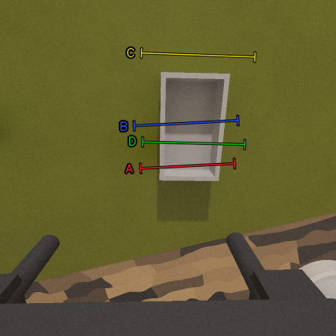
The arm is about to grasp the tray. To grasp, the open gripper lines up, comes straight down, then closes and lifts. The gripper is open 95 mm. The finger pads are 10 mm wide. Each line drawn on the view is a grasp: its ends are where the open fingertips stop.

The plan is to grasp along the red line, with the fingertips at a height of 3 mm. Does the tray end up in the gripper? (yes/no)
yes
